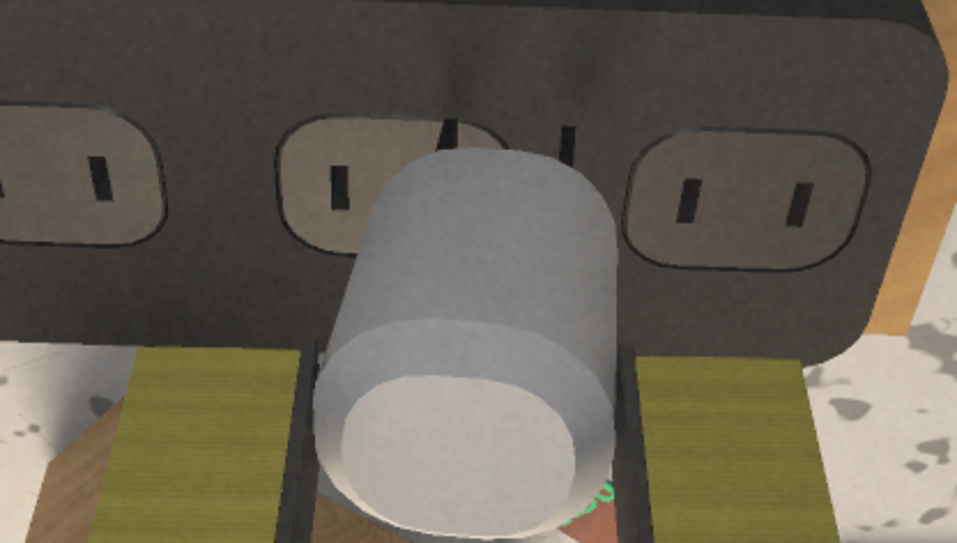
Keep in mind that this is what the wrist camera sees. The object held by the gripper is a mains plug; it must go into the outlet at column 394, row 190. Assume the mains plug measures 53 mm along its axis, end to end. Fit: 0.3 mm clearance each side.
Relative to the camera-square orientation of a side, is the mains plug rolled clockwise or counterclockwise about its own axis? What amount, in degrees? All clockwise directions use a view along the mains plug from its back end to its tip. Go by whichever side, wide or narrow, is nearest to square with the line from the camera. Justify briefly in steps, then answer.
Across its tip, its midline runs from (444,142) to (574,151)
Square to the camera, that would run from (444,136) to (573,157)
So it's rolled about 6° counterclockwise
Final answer: 6° counterclockwise
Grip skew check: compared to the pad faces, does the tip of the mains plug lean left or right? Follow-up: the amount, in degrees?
5° right
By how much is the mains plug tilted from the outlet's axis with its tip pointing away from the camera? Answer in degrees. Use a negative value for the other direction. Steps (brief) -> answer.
If it were straight, the mains plug would be seen about 40° from end-on
It's seen about 27° from end-on
Its back end leans 40 - 27 = 13° towards the camera, so its tip points away from the camera
Final answer: 13
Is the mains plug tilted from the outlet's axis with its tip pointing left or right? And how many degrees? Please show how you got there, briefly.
Tip at (508,146)
50 mm back along its center line: (461,434)
If it were straight, that would be at (514,537)
The difference has a component of 59.5 px left
At about 12.59 px/mm, that's 59.5 / 12.59 = 4.7 mm
Its back end leans asin(4.7 / 50) = 5° that way, so its tip points right
Final answer: 5° right
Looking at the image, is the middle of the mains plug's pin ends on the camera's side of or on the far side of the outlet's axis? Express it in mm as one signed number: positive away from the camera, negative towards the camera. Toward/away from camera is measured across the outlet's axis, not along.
-9.5
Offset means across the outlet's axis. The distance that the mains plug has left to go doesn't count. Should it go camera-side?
No.
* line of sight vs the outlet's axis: 42°
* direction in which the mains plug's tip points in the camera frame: [0.11, -0.48, 0.87]
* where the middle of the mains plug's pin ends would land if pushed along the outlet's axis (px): (508,129)
